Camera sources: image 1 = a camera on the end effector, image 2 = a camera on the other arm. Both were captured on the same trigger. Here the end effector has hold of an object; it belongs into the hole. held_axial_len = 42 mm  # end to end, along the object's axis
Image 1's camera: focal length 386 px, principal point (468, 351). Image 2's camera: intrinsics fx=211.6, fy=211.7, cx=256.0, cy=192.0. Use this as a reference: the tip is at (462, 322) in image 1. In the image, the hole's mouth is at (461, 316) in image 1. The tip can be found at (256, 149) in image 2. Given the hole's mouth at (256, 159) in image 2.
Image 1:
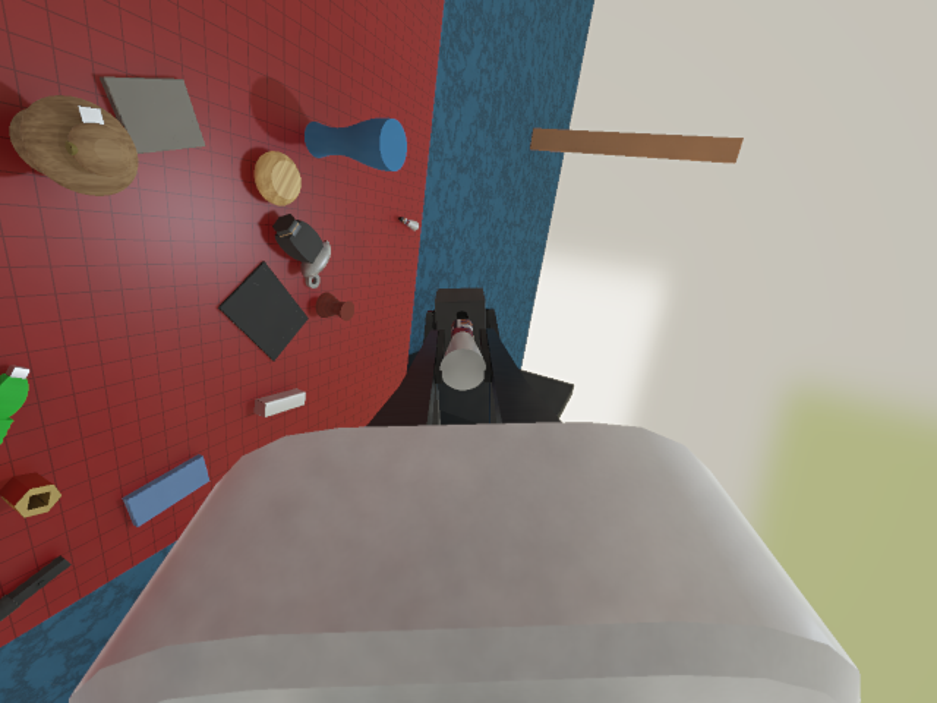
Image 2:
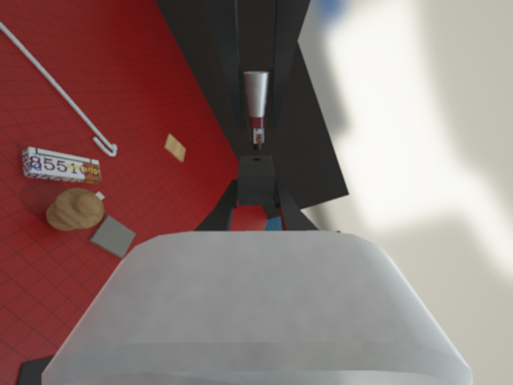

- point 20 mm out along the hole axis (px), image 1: (462, 334)
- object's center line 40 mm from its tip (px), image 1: (463, 366)
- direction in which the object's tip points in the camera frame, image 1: [-0.02, -0.41, 0.91]
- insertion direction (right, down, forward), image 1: [-0.02, -0.41, 0.91]
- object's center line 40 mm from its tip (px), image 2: (256, 77)
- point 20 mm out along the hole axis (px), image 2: (256, 128)
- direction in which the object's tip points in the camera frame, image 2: [0.00, 0.84, 0.55]
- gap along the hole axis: 7.1 mm
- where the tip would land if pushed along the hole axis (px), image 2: (256, 159)
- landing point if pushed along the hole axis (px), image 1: (461, 316)
